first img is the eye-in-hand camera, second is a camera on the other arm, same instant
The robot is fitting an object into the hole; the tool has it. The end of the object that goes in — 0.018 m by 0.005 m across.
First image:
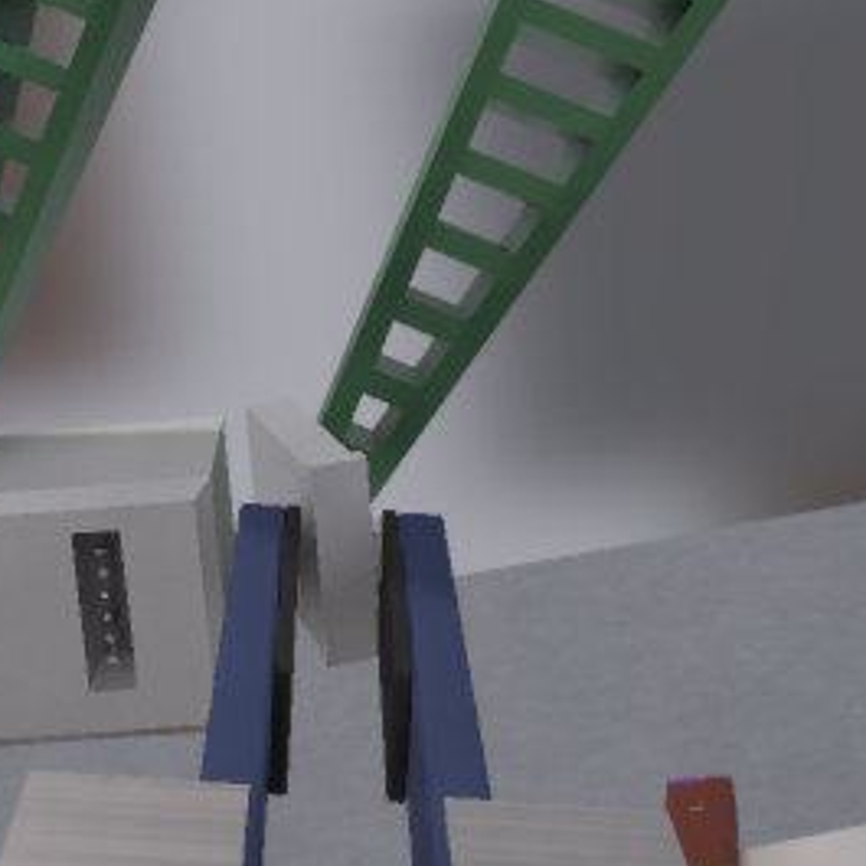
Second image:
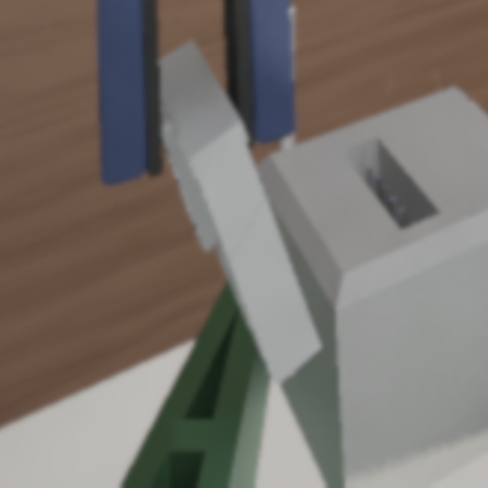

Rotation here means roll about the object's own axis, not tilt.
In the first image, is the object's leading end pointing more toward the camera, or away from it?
away
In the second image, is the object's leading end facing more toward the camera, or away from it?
away
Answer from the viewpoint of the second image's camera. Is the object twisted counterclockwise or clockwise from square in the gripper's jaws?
counterclockwise
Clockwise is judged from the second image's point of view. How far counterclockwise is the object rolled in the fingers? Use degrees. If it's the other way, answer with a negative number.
8.2
